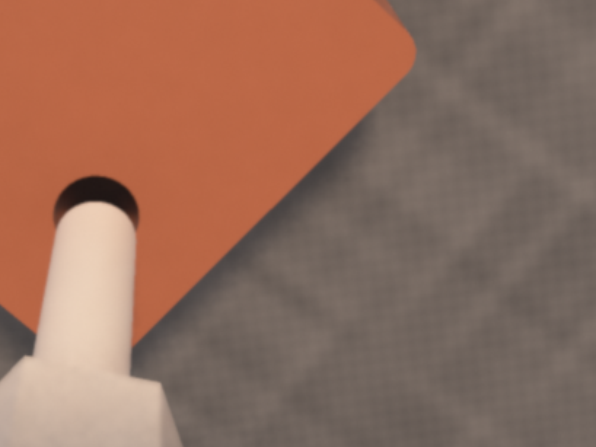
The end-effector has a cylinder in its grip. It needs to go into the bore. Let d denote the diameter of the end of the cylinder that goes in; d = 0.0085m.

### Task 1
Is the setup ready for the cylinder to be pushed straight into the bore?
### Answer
Yes. It's lined up and straight, so slide it straight in.

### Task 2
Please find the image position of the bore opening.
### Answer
[96, 216]

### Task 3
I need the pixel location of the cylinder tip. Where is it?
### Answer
[95, 239]

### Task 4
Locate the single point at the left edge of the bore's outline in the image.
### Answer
[53, 211]

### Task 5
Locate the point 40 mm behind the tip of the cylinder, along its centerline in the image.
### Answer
[74, 423]

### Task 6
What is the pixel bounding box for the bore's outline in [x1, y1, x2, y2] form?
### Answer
[53, 175, 139, 256]

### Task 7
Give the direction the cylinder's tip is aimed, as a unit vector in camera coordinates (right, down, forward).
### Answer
[-0.02, -0.32, 0.95]

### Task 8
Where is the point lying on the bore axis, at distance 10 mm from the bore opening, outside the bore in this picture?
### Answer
[92, 250]

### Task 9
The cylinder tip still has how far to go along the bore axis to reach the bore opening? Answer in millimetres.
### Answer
7.8 mm

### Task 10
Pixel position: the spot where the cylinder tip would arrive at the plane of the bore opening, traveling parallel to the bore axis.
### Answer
[98, 213]

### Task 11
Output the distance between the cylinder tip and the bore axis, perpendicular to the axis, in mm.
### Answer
0.4 mm
